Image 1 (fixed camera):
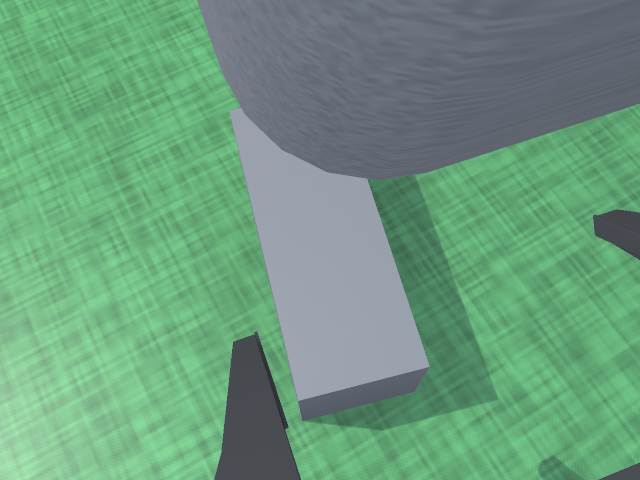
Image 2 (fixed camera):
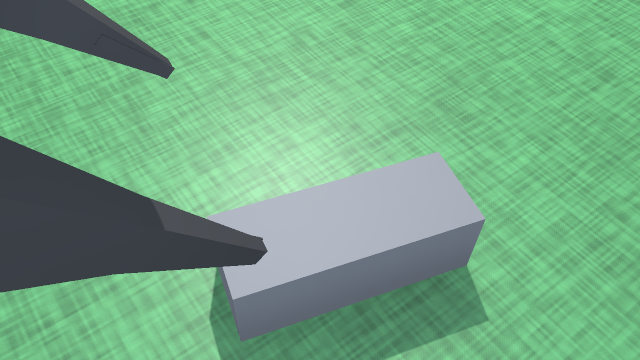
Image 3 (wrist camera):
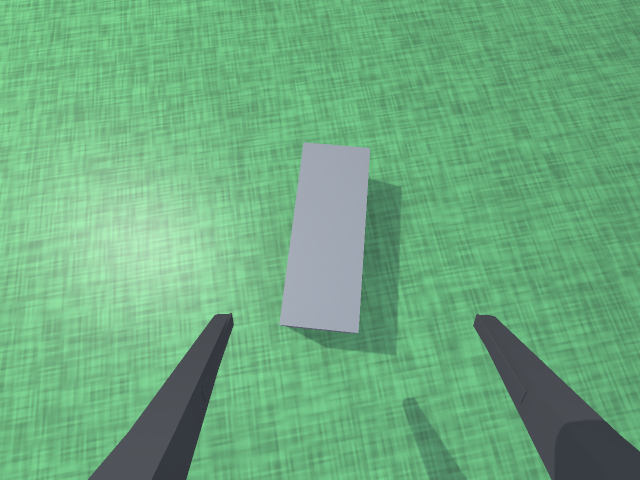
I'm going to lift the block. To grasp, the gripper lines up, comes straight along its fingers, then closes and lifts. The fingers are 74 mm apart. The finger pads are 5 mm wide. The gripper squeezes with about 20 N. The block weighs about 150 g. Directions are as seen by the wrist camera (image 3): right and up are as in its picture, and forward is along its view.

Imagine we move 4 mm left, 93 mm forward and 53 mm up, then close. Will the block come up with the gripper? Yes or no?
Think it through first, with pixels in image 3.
Open fingertips: [268, 192] and [392, 192]
Their height above the table: 35 mm
Way in: clear.
The fingers overlap it by 5 mm from their tips.
Width at the pads: 41 mm
Once gripped, the pads press on it about 5° from head-on.
Weight: about 150 g
Center of mass: [327, 238]
The pads can hold that.
Answer: Yes

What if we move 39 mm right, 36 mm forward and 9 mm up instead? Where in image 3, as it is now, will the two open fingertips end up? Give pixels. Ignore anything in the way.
[348, 275] and [525, 276]

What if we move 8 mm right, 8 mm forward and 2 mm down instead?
[264, 317] and [488, 318]

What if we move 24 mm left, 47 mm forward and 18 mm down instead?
[208, 333] and [371, 334]

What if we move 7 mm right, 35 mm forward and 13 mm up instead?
[273, 267] and [450, 267]
